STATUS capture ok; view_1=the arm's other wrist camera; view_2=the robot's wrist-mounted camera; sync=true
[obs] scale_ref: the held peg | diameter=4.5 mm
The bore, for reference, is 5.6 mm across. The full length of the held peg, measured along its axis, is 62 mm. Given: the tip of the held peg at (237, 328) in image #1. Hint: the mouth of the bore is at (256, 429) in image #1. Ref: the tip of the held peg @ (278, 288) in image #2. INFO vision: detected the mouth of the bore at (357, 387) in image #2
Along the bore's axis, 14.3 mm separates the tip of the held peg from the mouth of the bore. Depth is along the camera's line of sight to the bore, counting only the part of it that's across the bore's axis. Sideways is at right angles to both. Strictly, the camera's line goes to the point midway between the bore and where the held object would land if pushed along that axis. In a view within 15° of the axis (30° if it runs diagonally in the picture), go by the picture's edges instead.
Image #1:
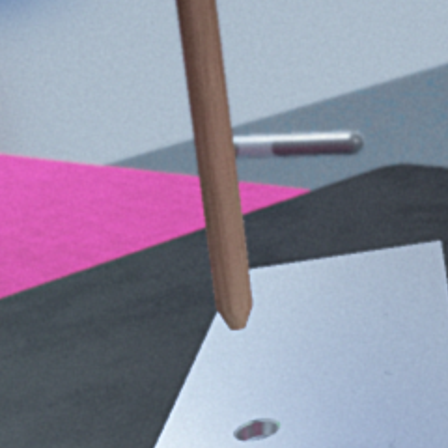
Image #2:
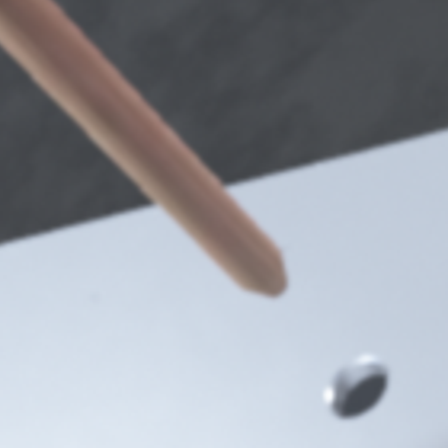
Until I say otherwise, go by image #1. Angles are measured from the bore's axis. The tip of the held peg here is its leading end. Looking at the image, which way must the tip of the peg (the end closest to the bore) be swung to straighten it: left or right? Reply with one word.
right
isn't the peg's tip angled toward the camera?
yes
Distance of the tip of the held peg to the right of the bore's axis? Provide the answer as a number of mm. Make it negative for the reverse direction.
0.5
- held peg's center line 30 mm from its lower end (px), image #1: (205, 72)
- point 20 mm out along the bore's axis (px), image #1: (223, 283)
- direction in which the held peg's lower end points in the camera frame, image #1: [0.09, 0.94, 0.32]
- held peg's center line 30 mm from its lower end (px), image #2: (32, 28)
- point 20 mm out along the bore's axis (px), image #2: (232, 256)
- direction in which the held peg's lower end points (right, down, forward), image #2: [0.63, 0.49, 0.60]
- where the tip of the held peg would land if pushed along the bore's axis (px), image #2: (364, 380)
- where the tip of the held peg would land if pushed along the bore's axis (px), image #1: (261, 431)
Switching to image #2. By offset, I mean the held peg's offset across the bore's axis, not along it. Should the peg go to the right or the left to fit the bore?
It should go to the left.
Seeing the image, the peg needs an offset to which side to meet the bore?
The left
